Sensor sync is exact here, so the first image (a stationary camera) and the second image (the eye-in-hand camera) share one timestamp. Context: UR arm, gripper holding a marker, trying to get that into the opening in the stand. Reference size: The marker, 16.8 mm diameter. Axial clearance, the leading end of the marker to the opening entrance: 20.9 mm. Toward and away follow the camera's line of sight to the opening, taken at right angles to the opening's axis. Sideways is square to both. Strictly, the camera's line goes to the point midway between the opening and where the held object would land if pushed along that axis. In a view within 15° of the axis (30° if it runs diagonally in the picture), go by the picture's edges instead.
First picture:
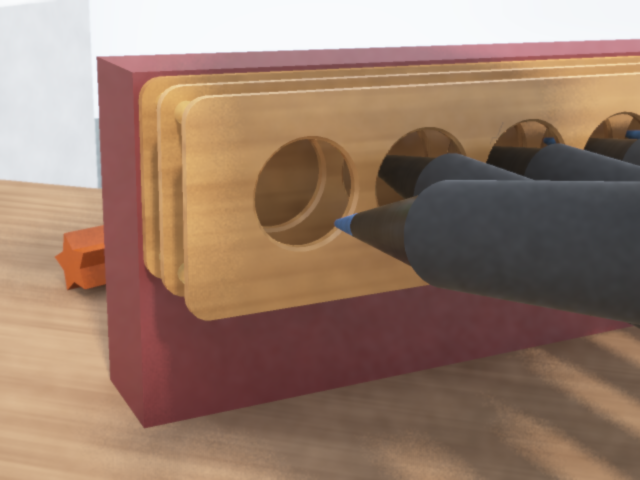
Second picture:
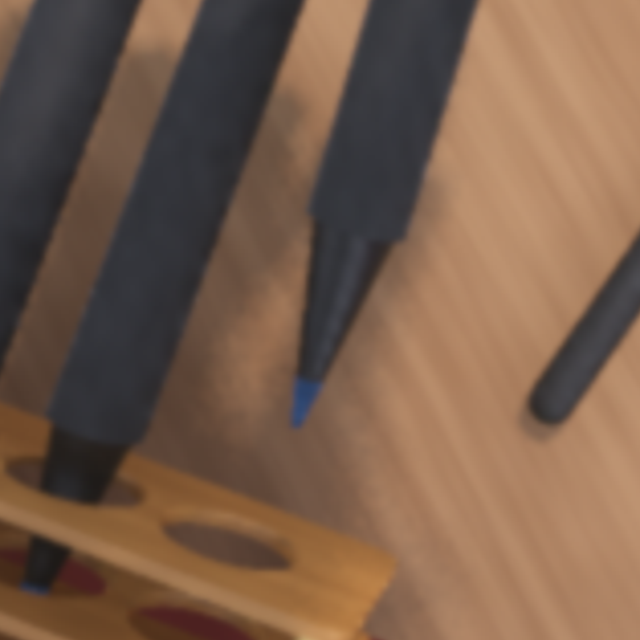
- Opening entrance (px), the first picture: [307, 194]
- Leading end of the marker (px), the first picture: [338, 223]
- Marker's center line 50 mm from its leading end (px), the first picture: [505, 239]
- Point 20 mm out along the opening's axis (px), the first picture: [354, 219]
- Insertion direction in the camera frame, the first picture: [-0.46, -0.28, 0.84]
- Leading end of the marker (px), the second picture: [295, 426]
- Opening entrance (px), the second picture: [230, 538]
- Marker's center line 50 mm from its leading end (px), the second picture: [380, 144]
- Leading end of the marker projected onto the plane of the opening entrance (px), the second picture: [252, 546]
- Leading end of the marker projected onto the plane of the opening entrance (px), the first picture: [289, 196]

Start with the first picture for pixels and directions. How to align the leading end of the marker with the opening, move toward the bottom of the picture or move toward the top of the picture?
Up

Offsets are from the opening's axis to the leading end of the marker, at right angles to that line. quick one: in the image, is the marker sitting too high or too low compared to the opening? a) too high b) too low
b

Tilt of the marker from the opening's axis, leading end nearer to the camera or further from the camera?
Further

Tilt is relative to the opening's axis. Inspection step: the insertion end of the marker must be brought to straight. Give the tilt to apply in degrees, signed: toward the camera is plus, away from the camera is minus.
6.5°

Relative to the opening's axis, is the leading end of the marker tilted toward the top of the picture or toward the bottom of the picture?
Down

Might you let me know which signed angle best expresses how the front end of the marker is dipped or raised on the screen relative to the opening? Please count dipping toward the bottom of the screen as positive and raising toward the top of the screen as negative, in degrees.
+11.0°

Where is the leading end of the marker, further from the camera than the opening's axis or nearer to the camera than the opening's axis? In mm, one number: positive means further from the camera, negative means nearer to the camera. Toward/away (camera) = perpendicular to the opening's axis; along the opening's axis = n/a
-3

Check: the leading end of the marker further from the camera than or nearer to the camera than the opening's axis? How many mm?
Nearer, 3 mm
